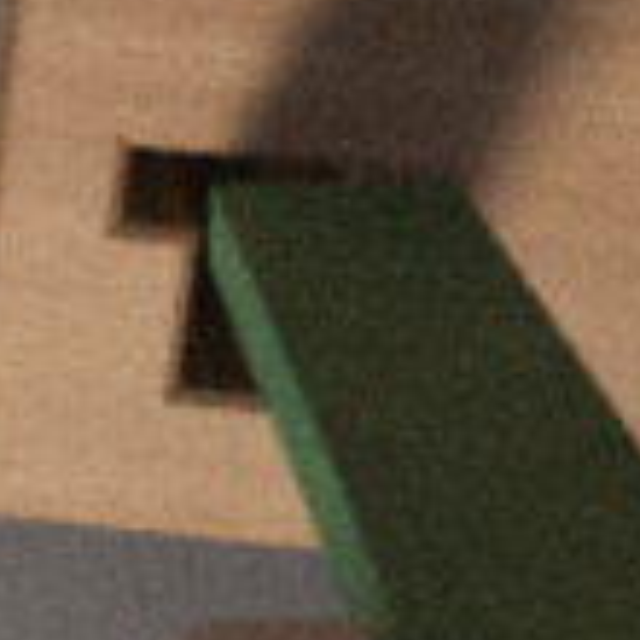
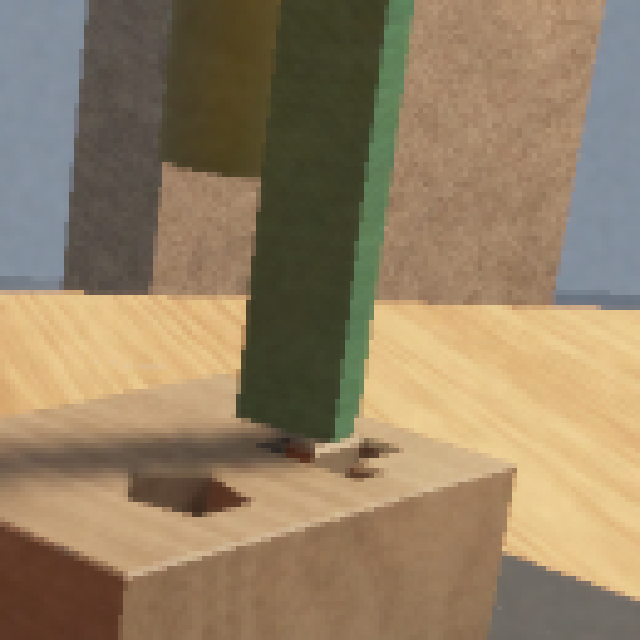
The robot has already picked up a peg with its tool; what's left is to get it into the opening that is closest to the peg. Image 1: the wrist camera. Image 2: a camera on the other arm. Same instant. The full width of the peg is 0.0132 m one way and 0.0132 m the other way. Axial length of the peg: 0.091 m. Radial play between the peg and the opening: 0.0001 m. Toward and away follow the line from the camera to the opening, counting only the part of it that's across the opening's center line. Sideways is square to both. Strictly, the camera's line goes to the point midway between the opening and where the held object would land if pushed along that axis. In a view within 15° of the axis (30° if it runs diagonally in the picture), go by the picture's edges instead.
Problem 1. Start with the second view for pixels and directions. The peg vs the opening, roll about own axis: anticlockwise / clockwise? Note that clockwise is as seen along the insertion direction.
Anticlockwise
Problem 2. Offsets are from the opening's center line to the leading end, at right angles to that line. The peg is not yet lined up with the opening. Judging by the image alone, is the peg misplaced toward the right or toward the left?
Toward the left
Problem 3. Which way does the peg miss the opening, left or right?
left
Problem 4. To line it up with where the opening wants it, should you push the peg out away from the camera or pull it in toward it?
Pull in
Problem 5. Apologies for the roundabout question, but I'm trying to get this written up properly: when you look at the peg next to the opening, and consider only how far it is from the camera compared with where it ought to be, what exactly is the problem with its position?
It's too far from the camera
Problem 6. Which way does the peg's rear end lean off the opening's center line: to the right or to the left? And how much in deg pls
1° left
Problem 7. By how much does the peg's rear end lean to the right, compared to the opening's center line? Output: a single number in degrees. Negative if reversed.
-1
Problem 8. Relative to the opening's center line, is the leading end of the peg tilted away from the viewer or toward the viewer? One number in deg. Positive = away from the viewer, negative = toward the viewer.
0
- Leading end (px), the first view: [332, 302]
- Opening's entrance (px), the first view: [237, 278]
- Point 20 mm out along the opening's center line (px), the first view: [276, 387]
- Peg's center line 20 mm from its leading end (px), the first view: [387, 415]
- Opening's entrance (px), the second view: [344, 452]
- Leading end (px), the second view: [313, 421]
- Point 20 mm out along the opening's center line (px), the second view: [367, 283]
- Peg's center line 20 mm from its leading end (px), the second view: [334, 253]
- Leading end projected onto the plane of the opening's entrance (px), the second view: [311, 441]
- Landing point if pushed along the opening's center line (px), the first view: [326, 290]
